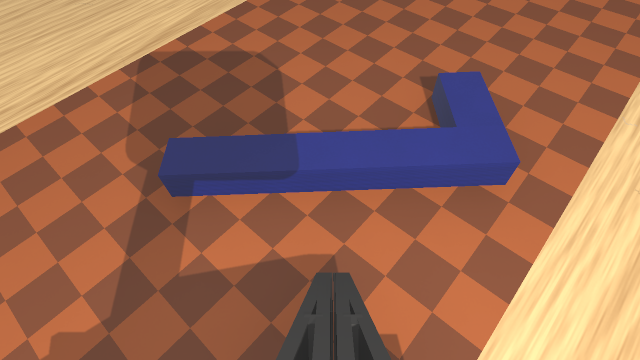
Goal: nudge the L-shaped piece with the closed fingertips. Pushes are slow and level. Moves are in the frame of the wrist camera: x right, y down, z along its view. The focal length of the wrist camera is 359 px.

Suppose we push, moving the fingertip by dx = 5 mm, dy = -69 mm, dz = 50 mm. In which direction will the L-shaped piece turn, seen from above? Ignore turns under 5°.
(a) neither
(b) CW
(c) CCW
b

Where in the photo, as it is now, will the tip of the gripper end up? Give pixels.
[339, 106]

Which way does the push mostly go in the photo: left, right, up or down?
up

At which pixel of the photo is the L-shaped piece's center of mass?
[364, 150]

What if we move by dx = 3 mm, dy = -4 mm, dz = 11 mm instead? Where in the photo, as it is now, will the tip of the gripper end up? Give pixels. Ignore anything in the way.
[340, 272]
